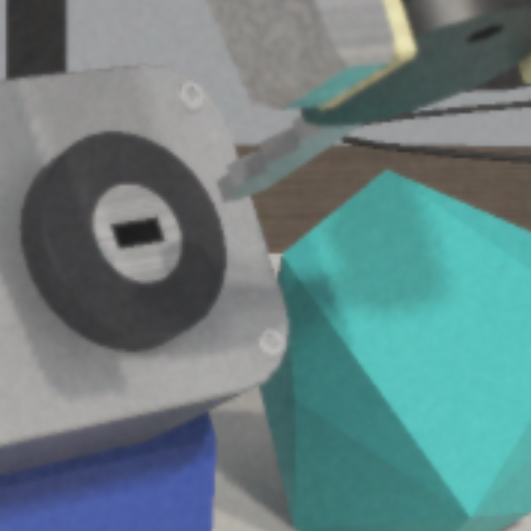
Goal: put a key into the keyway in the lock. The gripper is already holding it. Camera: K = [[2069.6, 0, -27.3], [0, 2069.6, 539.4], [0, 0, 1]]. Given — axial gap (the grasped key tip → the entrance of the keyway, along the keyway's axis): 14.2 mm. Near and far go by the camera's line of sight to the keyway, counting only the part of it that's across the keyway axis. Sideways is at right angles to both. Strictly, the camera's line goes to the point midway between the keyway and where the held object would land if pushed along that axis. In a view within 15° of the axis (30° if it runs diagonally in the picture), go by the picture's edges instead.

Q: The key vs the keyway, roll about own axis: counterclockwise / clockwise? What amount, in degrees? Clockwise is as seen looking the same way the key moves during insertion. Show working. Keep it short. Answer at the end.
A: Across its tip, its midline runs from (222, 180) to (229, 201)
Matched to the keyway, that would run from (222, 180) to (230, 201)
So it's rolled about 1° clockwise
=> clockwise, 1°

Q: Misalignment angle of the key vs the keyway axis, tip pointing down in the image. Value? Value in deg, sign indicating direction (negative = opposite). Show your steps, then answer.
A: Tip at (226, 191)
30 mm back along its center line: (383, 82)
If it were straight, that would be at (385, 89)
The difference has a component of 6.1 px up in the image
At about 9.26 px/mm, that's 6.1 / 9.26 = 0.7 mm
Its back end leans asin(0.7 / 30) = 1° that way, so its tip points down in the image
=> 1

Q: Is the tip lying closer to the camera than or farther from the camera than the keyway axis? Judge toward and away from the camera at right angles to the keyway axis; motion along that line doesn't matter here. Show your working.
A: Tip at (226, 191), keyway at (137, 233)
Gap along the axis ≈ 14.2 mm
Pushed straight in, it lands at (162, 232)
Its miss has a component of 20.7 px farther from the camera
Scale that way ≈ 6.17 px/mm
Offset = 20.7 / 6.17 = 3.4 mm
=> farther

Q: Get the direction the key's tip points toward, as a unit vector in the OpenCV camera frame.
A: [-0.46, 0.25, 0.85]
